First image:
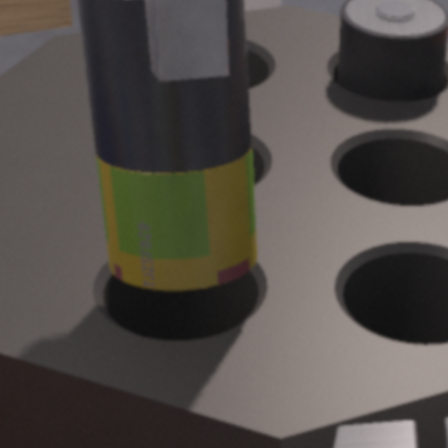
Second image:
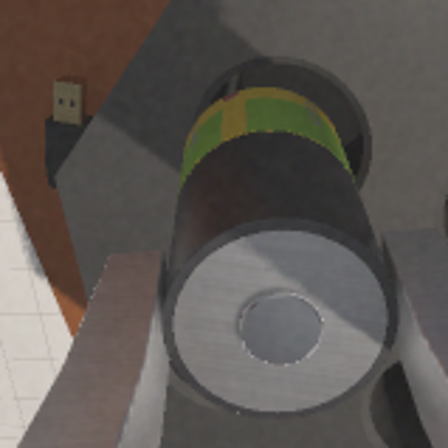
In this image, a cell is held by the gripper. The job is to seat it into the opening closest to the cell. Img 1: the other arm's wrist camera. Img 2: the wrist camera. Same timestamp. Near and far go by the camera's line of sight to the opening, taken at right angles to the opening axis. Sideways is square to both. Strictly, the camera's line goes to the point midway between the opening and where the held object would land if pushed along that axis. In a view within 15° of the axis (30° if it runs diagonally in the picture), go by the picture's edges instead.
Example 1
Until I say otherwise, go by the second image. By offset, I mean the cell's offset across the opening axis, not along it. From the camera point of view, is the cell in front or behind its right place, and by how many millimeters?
Behind, 1.6 mm

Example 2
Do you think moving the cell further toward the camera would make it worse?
No

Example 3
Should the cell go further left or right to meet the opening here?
right

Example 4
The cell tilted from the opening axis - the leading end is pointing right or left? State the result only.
left

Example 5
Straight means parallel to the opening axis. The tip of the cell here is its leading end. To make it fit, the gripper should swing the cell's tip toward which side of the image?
Right
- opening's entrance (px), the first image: (181, 285)
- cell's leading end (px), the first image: (184, 260)
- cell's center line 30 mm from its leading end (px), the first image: (173, 130)
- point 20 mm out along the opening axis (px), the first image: (176, 213)
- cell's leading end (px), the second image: (262, 163)
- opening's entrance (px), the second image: (279, 146)
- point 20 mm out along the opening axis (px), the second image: (262, 181)
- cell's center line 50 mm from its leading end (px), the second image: (276, 285)
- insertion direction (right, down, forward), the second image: [0.20, -0.40, 0.89]
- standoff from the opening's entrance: 8.6 mm
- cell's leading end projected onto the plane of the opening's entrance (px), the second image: (270, 149)
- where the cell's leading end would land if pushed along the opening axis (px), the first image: (186, 290)

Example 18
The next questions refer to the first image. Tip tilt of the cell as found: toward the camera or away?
As found, the tip is tilted 13.1° toward the camera.

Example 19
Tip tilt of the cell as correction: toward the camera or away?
As correction, the tip should be tilted 13.1° away from the camera.
